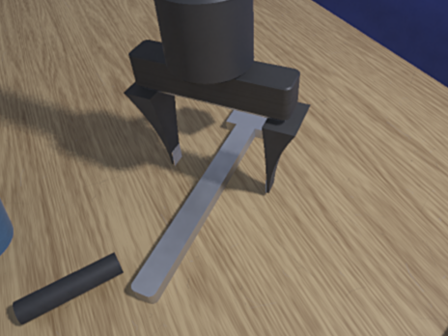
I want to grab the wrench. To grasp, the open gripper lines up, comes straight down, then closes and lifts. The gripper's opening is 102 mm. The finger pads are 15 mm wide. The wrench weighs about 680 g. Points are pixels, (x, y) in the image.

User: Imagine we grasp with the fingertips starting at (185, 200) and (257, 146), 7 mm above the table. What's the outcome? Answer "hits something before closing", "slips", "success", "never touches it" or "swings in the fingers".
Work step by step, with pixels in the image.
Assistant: Way in: a finger hits the wrench at (187, 199).
Answer: hits something before closing
